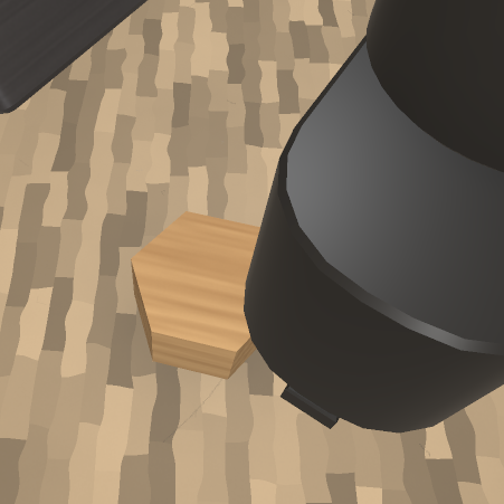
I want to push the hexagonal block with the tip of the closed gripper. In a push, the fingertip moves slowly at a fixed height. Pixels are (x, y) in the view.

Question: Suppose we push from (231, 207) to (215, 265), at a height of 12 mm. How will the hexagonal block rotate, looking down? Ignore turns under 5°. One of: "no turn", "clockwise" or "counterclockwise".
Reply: no turn
